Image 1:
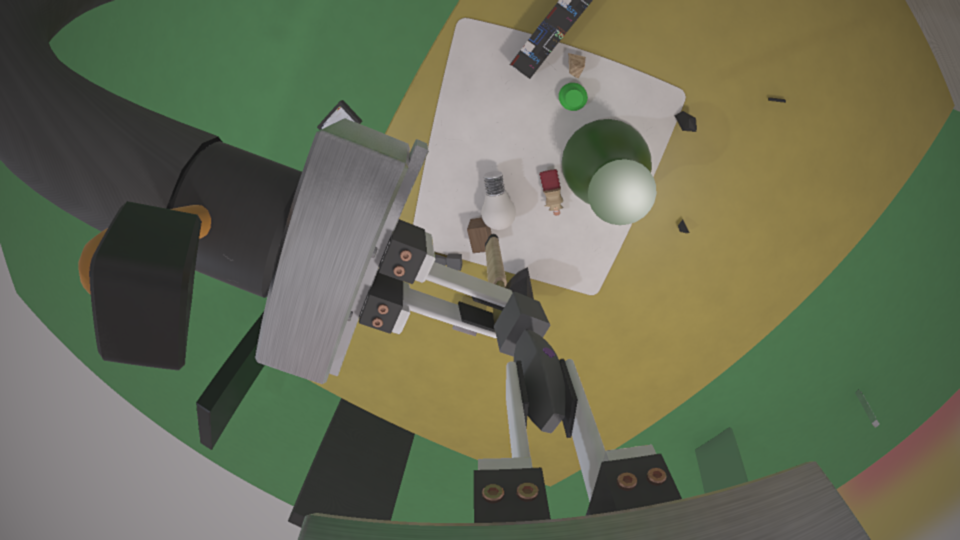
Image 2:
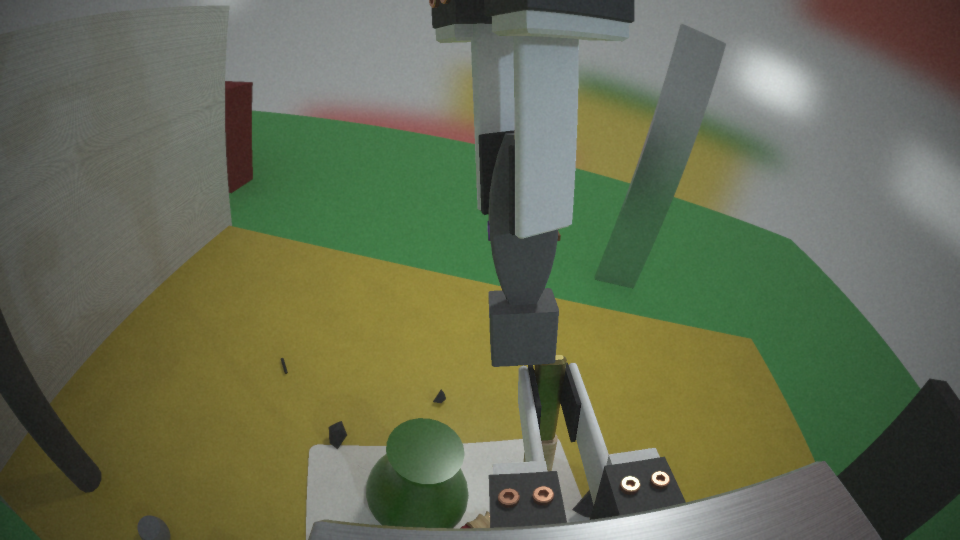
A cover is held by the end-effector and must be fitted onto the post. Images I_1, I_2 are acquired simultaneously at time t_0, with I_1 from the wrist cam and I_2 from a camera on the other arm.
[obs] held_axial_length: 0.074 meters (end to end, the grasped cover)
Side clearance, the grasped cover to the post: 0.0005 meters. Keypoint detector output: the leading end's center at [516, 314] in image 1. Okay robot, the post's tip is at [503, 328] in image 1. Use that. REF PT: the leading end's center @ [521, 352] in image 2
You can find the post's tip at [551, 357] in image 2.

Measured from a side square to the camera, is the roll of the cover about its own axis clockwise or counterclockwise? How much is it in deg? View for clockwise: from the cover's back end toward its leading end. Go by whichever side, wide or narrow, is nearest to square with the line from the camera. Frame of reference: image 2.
counterclockwise, 7°
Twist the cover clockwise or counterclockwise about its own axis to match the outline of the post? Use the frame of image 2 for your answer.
clockwise
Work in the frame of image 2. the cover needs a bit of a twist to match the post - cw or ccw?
cw
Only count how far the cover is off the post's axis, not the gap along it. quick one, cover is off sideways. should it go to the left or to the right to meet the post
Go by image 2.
to the right
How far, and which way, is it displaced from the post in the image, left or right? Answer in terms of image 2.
10.5 mm left
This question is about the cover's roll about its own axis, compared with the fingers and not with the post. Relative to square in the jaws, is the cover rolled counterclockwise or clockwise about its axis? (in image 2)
clockwise
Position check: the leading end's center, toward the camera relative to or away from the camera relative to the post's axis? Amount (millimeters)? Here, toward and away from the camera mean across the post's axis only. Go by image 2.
away, 0.4 mm
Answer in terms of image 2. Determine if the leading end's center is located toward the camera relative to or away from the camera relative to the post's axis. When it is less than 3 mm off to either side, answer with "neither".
neither
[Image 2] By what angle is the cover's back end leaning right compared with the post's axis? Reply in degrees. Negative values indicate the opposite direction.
-1
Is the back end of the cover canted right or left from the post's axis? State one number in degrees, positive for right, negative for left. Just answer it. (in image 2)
-1
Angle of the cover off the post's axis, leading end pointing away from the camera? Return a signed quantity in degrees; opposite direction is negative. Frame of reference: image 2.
-4
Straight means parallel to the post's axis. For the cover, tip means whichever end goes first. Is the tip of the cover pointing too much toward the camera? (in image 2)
Yes
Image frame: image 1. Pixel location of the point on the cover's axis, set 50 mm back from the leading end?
[538, 379]
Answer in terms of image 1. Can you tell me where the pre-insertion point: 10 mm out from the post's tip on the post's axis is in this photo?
[504, 338]
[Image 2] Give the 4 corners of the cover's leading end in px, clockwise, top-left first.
[489, 340], [548, 337], [555, 363], [491, 367]
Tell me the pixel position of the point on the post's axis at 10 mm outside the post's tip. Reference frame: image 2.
[553, 335]
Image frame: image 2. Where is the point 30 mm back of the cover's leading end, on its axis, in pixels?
[522, 275]
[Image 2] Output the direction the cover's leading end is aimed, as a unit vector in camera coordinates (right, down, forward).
[0.04, 0.90, 0.44]
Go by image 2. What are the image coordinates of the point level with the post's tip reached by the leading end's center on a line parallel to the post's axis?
[521, 355]
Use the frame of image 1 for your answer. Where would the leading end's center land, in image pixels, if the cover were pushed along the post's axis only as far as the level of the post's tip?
[516, 313]
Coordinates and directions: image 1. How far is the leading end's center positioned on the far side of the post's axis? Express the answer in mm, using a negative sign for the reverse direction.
-7.0
